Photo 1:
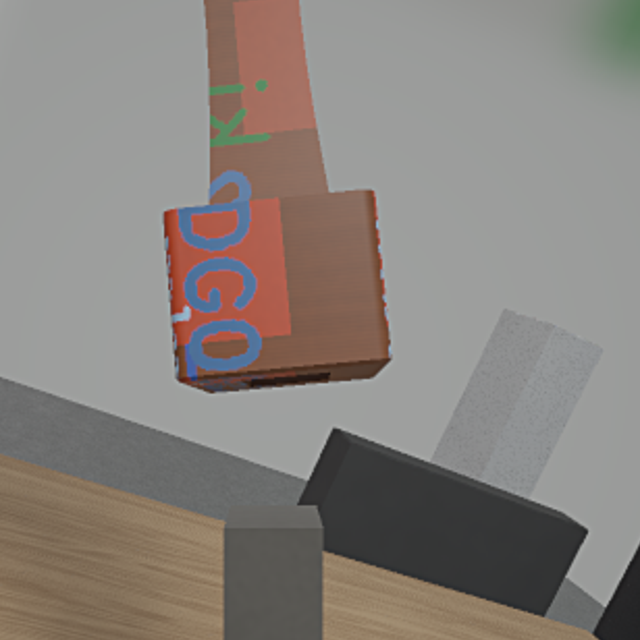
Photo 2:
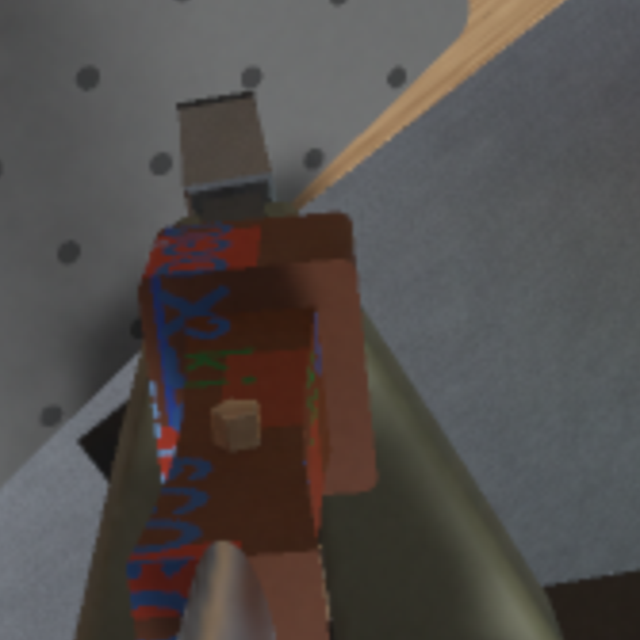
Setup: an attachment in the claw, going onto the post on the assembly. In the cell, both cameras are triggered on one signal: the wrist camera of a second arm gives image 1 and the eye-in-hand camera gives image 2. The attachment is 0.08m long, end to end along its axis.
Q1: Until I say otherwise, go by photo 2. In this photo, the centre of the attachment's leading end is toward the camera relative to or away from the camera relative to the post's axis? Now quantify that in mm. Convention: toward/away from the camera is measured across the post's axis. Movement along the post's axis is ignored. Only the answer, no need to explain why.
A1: toward, 9 mm
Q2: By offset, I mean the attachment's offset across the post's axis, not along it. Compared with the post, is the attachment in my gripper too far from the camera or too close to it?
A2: It's too close to the camera.
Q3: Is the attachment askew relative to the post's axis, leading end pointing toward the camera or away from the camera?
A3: away
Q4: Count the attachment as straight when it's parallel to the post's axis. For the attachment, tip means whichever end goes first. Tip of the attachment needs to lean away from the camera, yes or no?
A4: No
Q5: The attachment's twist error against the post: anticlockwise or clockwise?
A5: The twist error is clockwise.
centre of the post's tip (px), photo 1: (273, 515)
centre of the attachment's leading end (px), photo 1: (287, 380)
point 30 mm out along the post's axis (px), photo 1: (273, 93)
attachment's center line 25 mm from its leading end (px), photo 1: (260, 86)
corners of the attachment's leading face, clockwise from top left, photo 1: (173, 382), (394, 361), (375, 378), (207, 393)
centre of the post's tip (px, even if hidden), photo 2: (258, 373)
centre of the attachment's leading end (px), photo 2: (263, 324)
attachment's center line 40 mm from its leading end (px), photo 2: (241, 582)
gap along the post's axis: 10 mm
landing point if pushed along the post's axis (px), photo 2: (255, 279)
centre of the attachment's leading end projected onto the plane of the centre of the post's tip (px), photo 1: (287, 495)
